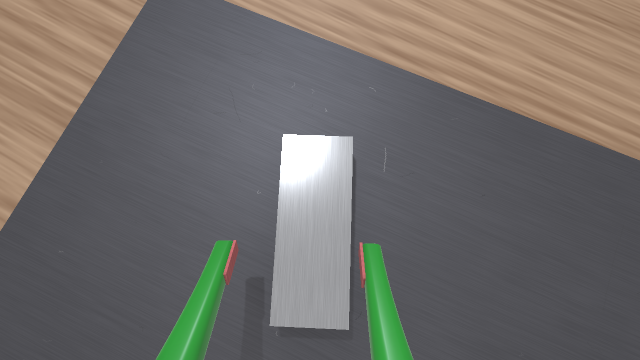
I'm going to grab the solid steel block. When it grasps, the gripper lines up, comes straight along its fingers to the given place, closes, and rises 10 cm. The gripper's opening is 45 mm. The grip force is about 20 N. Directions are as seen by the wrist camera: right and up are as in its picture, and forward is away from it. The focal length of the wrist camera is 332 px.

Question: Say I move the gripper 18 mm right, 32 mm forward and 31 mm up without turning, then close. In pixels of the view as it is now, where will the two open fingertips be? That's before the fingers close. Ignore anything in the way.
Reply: (292, 164) and (388, 166)

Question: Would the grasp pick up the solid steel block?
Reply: No.
